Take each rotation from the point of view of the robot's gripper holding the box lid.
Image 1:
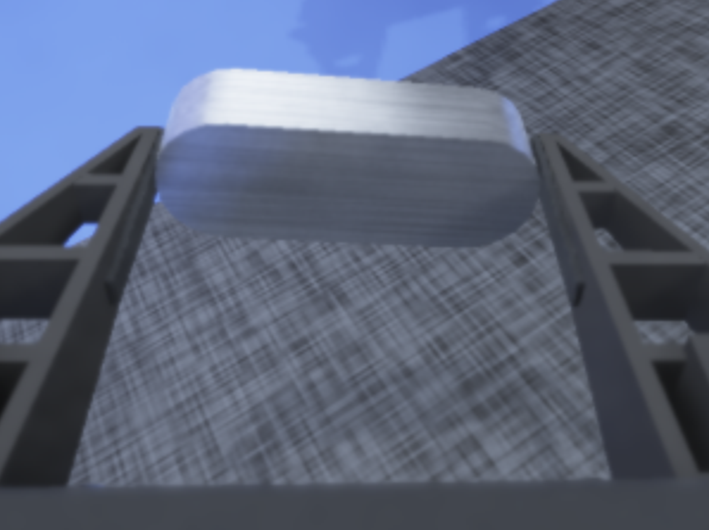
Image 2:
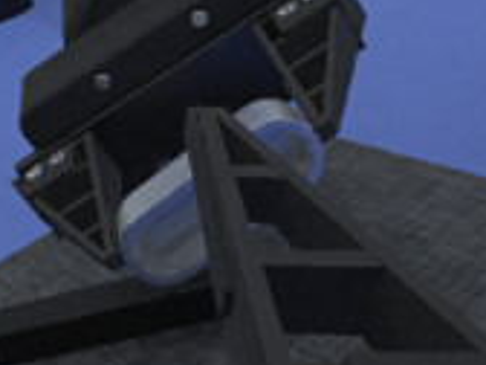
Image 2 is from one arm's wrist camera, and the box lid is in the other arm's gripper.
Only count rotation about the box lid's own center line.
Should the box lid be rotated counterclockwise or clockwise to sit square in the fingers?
Counterclockwise
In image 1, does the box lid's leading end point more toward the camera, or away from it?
Away
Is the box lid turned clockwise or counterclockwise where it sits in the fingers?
Clockwise
